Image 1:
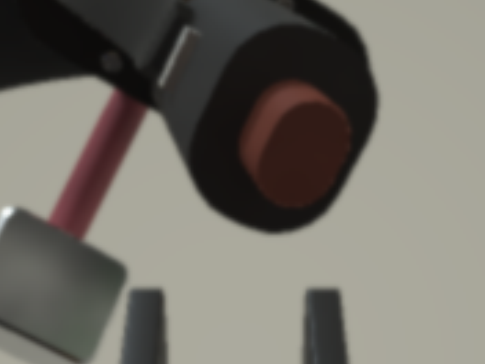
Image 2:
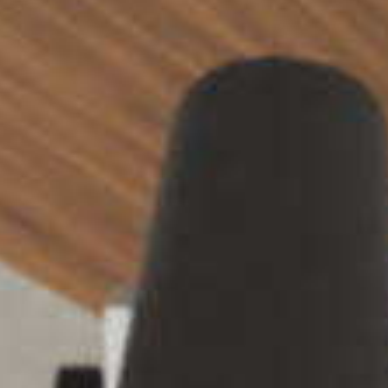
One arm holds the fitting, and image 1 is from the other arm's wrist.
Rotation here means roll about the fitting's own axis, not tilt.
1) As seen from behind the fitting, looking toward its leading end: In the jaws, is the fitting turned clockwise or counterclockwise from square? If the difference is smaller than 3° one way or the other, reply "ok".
Clockwise
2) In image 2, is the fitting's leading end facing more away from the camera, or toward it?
Away
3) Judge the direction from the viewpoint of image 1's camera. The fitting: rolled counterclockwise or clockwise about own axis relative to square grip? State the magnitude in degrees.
4.2° counterclockwise
